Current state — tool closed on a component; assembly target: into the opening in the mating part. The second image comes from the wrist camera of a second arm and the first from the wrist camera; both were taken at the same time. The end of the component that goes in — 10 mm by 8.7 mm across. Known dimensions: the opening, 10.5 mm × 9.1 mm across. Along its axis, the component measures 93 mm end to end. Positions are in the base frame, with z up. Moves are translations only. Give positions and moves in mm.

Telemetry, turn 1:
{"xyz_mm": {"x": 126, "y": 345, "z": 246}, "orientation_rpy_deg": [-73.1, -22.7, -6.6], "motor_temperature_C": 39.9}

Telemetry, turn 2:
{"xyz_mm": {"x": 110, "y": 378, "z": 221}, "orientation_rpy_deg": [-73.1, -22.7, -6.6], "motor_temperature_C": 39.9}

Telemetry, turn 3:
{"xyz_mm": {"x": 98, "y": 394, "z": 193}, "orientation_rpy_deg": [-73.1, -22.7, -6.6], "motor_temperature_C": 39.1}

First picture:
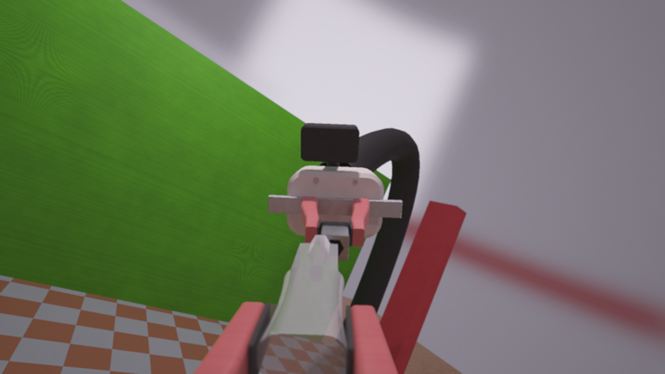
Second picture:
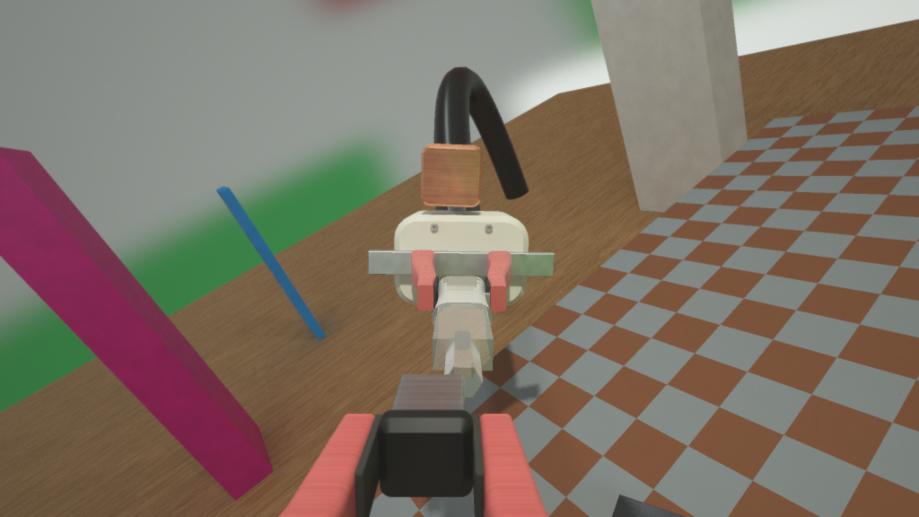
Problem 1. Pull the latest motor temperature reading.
39.1 C
